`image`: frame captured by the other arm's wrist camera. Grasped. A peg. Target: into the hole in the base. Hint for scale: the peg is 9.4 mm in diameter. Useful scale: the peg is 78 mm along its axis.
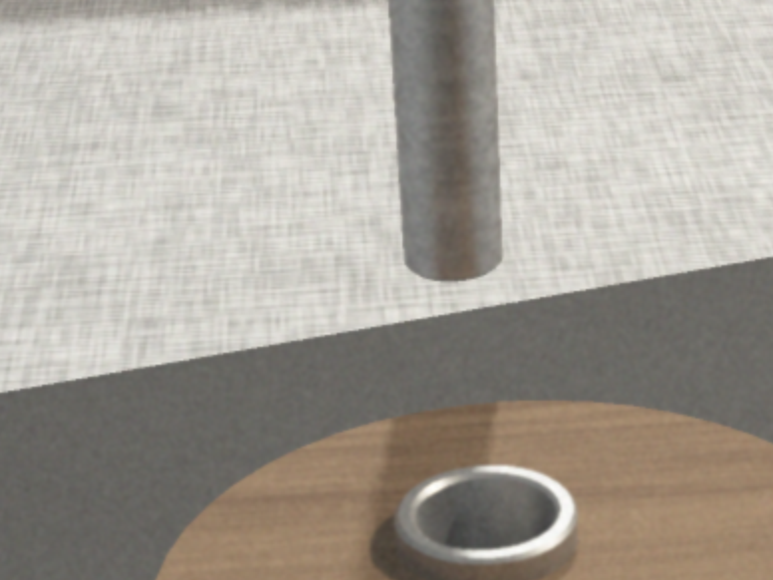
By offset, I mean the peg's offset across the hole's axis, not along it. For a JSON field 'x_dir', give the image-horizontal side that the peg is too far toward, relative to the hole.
left
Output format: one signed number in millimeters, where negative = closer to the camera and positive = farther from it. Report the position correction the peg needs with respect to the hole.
-35
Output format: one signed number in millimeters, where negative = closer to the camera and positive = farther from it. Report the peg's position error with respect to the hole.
35
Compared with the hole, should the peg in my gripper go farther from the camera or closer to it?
It should go closer to the camera.
